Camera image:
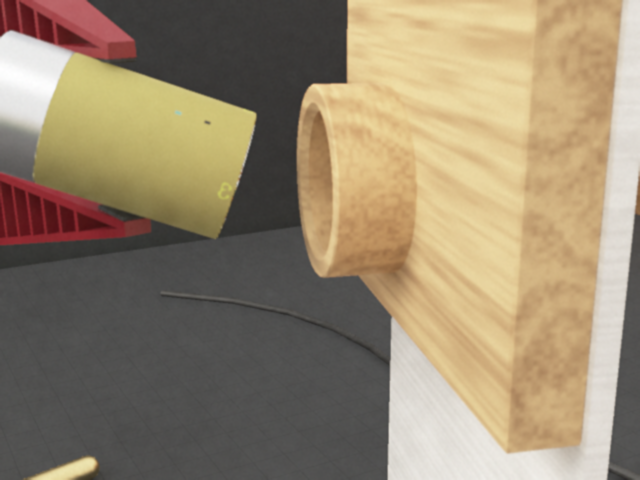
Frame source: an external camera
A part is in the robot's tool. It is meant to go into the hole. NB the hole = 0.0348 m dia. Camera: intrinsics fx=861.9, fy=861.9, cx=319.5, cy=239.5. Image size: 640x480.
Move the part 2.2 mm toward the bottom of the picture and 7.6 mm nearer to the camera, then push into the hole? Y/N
No. Tilt the part's back end 20.6° toward the bottom of the picture and 3.3° nearer to the camera, pivoting on its tip. Then make that move, and slide it straight in.
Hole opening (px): (315, 181)
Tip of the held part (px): (236, 176)
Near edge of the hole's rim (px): (330, 181)
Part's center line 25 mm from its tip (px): (139, 145)
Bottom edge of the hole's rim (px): (318, 252)
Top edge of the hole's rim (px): (311, 110)
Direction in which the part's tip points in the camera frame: [0.94, 0.30, 0.17]
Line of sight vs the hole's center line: 78.2°
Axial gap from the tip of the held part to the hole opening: 18.4 mm
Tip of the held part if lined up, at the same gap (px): (240, 185)
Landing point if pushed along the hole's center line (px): (308, 173)
